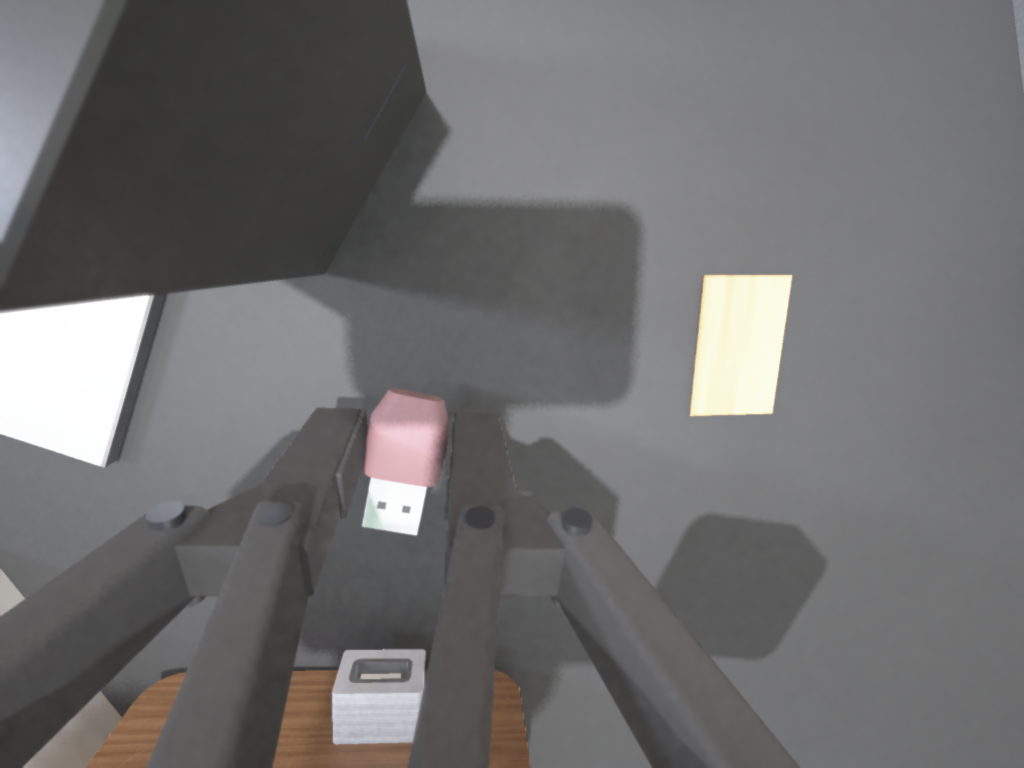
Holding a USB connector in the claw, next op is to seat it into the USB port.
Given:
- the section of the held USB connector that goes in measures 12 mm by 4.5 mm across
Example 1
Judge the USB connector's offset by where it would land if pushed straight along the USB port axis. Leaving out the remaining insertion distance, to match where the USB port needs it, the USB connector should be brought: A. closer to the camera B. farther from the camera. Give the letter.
B

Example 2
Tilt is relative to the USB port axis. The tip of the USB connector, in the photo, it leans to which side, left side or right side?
left

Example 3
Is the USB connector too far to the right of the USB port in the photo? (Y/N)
Y

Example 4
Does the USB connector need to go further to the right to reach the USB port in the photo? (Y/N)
N

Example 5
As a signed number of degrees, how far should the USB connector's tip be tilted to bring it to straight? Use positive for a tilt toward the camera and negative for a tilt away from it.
-4°

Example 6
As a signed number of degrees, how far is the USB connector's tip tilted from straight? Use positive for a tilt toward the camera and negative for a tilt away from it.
+4°

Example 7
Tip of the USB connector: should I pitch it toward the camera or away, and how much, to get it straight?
Away, 4°
